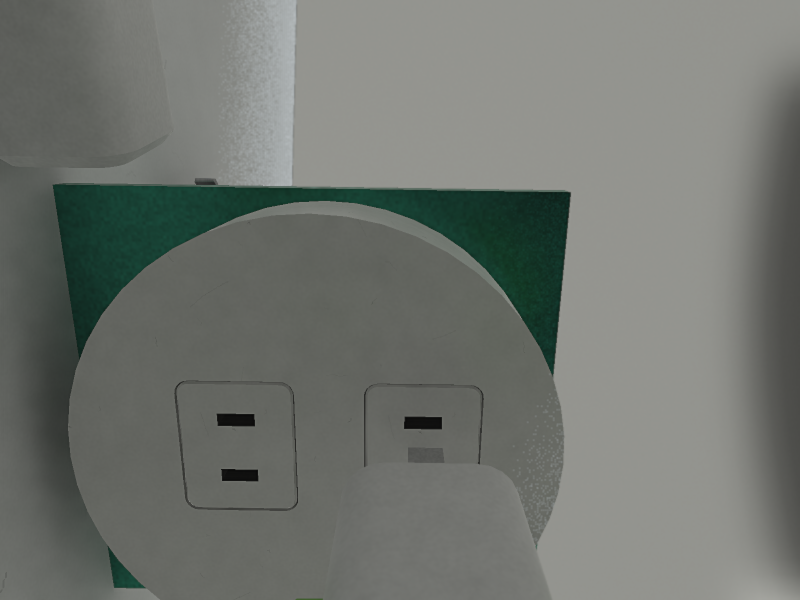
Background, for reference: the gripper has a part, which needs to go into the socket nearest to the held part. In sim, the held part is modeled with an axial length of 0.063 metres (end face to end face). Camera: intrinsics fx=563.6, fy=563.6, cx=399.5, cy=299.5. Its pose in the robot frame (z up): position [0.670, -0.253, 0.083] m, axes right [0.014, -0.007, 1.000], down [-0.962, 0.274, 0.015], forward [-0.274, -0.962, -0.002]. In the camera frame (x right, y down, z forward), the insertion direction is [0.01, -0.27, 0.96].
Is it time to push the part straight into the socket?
Yes. It's lined up and straight, so guide it straight in.
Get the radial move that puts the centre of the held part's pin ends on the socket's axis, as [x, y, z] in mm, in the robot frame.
[-0.4, 0.0, 0.0]
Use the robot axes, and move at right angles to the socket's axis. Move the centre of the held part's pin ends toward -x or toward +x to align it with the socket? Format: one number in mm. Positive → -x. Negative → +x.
0.4
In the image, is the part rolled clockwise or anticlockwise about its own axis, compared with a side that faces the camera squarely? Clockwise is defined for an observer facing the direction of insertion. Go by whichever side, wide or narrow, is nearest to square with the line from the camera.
Clockwise
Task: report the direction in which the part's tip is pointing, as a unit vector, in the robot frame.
[0.00, -1.00, 0.00]
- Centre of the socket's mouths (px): (422, 451)
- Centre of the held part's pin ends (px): (424, 480)
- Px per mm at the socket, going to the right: 4.9
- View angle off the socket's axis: 31 deg
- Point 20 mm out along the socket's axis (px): (426, 513)
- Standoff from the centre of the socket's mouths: 11.0 mm
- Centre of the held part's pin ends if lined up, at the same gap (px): (424, 482)
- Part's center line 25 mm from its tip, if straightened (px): (430, 582)
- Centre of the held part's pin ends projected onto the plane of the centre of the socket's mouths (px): (422, 449)
